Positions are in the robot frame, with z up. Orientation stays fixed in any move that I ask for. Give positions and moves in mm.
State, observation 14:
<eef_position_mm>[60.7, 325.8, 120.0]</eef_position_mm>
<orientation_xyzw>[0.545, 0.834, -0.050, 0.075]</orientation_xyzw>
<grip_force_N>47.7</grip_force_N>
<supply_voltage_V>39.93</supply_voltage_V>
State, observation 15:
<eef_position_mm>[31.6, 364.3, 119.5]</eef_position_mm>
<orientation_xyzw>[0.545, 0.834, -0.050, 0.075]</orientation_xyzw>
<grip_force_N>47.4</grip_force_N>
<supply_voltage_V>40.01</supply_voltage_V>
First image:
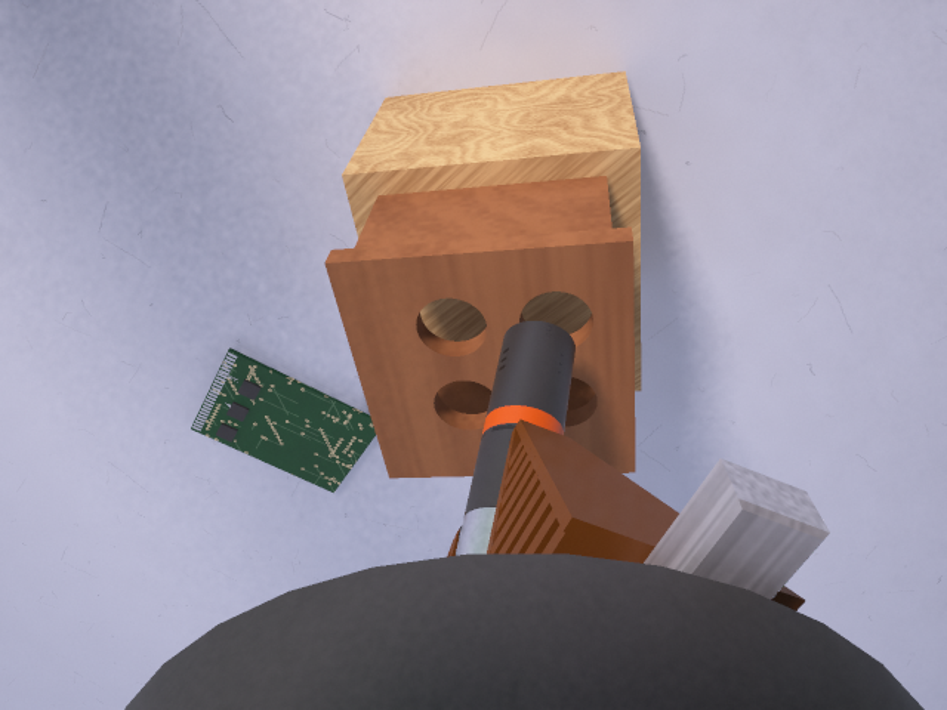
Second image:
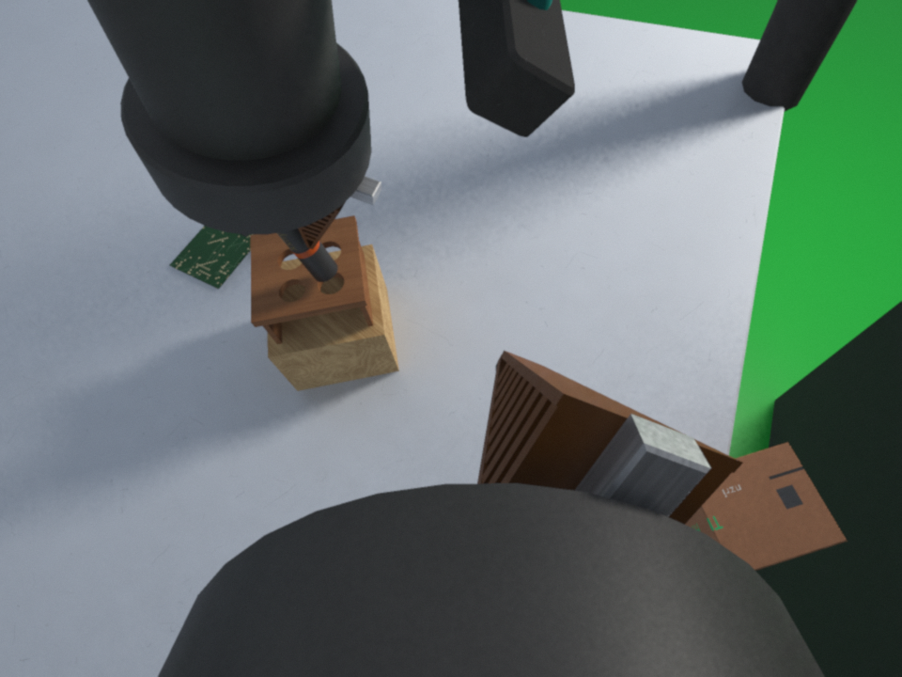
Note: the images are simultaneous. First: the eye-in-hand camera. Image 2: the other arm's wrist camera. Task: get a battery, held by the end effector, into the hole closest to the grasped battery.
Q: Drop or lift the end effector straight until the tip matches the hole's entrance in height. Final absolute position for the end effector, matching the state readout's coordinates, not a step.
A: [31.6, 364.3, 113.4]

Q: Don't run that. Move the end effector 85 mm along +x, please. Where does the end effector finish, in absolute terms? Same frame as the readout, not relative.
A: [116.6, 364.3, 119.5]

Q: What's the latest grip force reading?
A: 47.4 N
